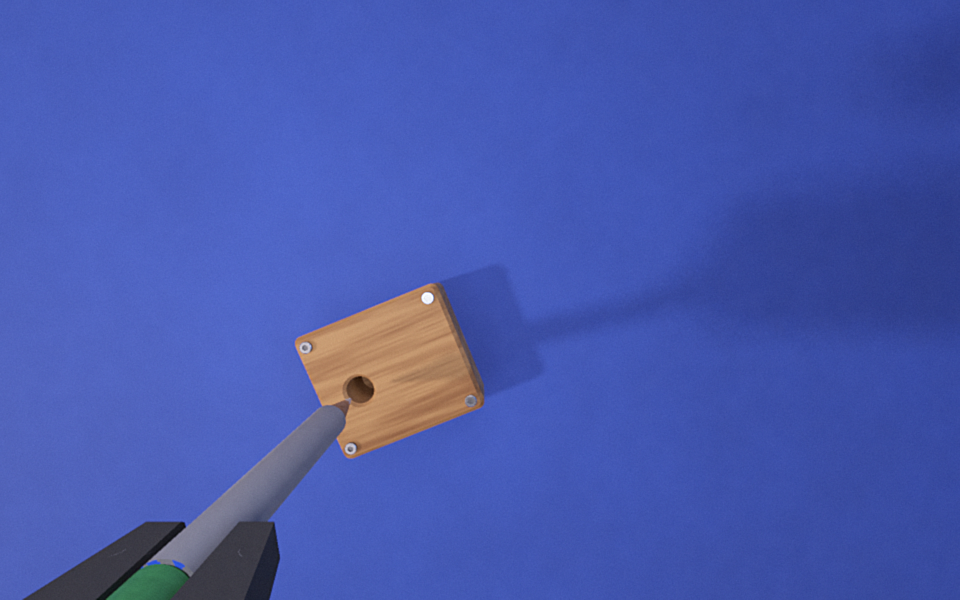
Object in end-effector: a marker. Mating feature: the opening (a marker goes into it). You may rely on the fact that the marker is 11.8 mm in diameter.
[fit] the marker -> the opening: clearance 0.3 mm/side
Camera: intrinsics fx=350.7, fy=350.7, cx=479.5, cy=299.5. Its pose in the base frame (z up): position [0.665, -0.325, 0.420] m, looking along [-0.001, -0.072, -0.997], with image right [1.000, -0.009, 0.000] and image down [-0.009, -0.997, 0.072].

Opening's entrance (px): (359, 390)
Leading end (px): (349, 399)
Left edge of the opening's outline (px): (345, 390)
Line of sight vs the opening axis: 26°
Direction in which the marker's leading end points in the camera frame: [0.01, -0.12, 0.99]
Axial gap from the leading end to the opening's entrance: 10.8 mm
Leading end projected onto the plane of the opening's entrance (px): (359, 390)
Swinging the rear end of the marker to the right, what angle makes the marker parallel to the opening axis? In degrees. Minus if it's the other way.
1
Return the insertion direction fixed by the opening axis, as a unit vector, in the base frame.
[0.00, 0.00, -1.00]
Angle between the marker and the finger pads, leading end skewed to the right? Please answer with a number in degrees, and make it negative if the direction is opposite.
1
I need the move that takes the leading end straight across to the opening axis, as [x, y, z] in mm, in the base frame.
[0.2, 0.0, 0.0]
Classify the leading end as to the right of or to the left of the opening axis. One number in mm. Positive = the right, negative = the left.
-0.2
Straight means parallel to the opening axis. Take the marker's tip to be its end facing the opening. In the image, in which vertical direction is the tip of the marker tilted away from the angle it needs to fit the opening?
Up
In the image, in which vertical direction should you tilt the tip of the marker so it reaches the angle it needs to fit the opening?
Down
